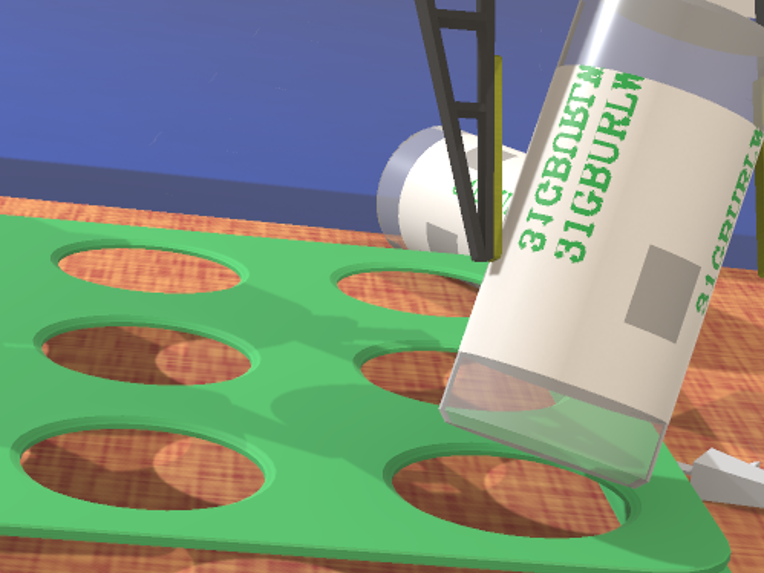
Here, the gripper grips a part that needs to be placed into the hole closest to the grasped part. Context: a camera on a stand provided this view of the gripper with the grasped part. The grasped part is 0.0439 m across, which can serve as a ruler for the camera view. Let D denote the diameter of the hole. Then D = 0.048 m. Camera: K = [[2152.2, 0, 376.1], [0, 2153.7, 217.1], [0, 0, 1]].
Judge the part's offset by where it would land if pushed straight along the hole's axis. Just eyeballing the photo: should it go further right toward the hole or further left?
It should go further left.
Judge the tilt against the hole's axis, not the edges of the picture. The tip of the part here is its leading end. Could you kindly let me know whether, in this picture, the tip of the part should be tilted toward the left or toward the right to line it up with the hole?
The tip should be tilted toward the right.
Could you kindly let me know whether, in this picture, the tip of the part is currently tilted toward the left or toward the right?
The tip is tilted toward the left.
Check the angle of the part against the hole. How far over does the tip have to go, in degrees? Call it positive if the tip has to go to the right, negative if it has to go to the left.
+11°
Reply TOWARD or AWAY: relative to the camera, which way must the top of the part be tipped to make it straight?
TOWARD
